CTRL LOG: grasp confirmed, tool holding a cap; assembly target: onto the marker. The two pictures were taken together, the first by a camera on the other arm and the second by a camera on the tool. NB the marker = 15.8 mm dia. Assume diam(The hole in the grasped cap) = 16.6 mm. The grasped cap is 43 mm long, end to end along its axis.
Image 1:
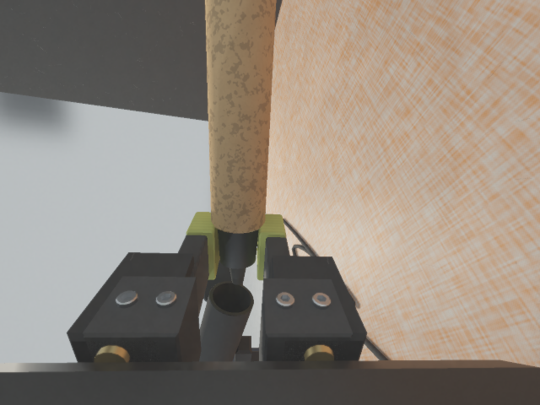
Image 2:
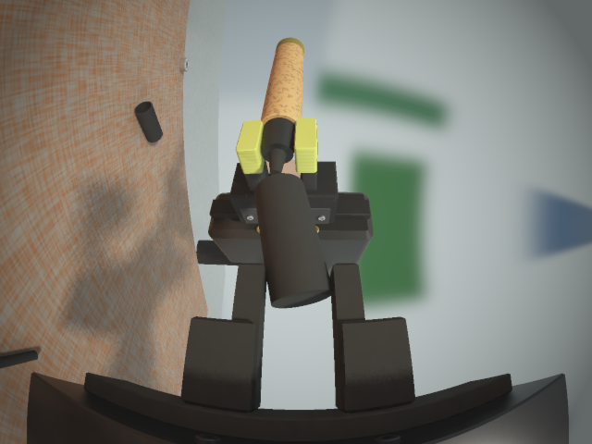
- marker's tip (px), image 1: [237, 281]
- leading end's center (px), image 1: [232, 296]
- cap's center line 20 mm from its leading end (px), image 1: [221, 328]
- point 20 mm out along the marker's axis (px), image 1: [237, 319]
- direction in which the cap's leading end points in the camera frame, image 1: [0.29, -0.86, -0.42]
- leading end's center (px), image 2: [279, 190]
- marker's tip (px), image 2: [275, 173]
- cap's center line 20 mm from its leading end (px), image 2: [288, 234]
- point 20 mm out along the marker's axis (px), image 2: [271, 217]
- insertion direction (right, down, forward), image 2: [0.04, -0.91, 0.41]
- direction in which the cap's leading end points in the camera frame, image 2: [-0.20, -0.84, 0.51]
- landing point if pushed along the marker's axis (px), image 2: [280, 171]
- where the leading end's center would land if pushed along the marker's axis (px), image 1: [232, 279]
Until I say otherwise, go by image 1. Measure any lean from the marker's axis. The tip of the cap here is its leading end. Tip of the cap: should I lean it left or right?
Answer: Left.
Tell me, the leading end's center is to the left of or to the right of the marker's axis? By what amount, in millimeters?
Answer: 2.3 mm left
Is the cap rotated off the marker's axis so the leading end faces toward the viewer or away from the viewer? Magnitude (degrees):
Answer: 7° toward
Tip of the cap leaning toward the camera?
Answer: Yes
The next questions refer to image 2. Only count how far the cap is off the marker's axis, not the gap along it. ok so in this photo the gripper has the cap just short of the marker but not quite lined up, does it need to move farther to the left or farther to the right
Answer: farther to the left
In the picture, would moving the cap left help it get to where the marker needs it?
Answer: Yes
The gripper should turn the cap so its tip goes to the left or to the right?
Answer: So the tip goes to the right.
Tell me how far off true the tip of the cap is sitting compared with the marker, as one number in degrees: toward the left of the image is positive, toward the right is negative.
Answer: 12°
